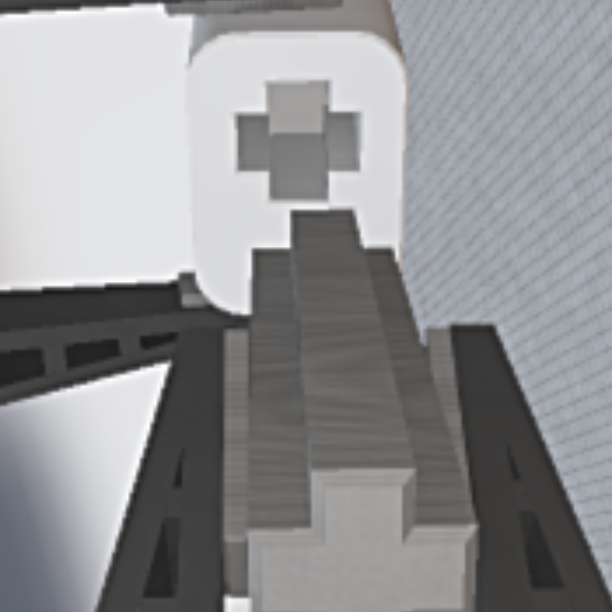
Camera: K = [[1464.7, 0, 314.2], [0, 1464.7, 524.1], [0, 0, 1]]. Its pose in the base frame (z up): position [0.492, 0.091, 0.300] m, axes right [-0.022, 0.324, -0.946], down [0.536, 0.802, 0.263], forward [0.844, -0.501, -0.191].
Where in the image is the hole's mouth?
[299, 143]
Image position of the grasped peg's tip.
[322, 276]
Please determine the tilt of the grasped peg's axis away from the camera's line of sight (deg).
17°
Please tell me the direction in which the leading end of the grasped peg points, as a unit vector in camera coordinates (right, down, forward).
[-0.03, -0.44, 0.90]
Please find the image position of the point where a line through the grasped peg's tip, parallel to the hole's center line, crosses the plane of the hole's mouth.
[310, 133]
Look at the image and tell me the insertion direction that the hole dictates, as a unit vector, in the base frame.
[0.37, -0.89, -0.28]
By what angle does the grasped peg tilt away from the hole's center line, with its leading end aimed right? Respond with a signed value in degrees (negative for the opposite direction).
-1
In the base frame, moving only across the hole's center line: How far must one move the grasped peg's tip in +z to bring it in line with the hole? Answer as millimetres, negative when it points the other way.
2
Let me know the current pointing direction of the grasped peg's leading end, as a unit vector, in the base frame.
[0.52, -0.81, -0.25]
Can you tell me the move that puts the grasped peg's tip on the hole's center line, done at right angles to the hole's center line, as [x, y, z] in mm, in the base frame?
[1.5, 0.1, 1.8]
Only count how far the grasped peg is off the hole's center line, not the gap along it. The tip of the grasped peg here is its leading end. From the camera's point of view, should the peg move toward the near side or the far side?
Toward the far side.
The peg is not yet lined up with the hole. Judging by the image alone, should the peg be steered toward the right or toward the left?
Toward the left
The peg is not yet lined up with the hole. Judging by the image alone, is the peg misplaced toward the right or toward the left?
Toward the right
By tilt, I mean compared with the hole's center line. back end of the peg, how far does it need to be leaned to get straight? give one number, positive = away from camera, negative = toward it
+10°
